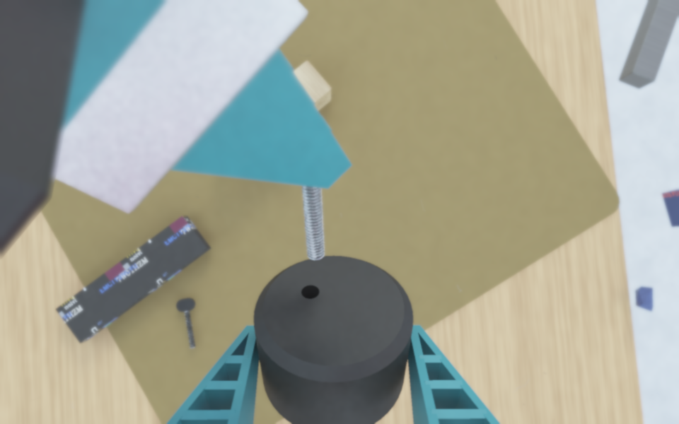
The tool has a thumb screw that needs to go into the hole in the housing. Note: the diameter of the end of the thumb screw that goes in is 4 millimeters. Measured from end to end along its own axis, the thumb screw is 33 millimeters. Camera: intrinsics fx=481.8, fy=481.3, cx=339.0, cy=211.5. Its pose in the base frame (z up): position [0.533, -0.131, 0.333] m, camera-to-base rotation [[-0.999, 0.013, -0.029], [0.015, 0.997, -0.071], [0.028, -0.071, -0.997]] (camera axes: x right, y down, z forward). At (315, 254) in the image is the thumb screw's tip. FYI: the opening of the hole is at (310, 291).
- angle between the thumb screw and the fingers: 41 degrees
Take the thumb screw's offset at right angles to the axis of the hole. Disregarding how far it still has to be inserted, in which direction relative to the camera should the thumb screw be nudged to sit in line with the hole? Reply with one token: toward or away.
toward
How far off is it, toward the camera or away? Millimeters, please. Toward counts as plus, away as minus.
-2.1 mm
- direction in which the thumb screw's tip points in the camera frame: [0.02, 0.79, 0.61]
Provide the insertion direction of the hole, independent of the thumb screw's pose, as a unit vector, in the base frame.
[0.00, 0.73, -0.68]
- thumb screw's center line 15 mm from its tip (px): (312, 200)
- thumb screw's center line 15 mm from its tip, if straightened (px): (314, 201)
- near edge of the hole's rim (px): (310, 298)
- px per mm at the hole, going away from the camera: 3.2
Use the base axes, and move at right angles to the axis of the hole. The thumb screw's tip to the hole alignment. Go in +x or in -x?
+x
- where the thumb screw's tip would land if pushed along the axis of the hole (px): (316, 284)
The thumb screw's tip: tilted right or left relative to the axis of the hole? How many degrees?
right, 1 degree
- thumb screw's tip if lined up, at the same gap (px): (309, 261)
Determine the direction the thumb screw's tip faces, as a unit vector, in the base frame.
[-0.02, 0.74, -0.67]
